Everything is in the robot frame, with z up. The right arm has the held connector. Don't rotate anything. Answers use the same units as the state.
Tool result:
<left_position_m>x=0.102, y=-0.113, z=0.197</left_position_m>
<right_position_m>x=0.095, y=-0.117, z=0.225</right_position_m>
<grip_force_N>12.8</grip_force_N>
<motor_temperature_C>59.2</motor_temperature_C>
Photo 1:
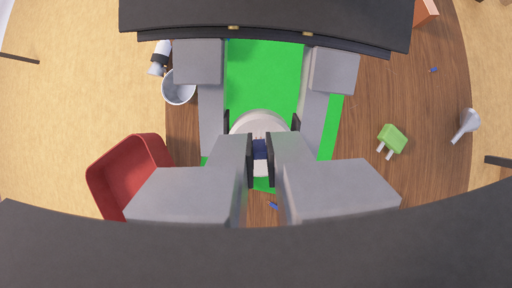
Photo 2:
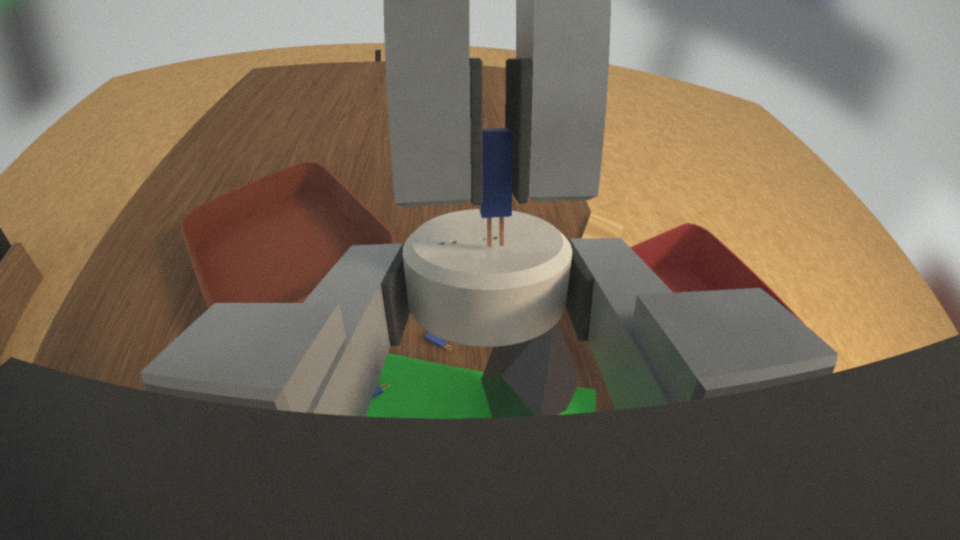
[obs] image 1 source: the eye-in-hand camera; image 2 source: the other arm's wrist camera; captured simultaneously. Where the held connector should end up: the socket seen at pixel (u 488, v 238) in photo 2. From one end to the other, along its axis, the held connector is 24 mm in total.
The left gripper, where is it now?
x=0.102, y=-0.113, z=0.197
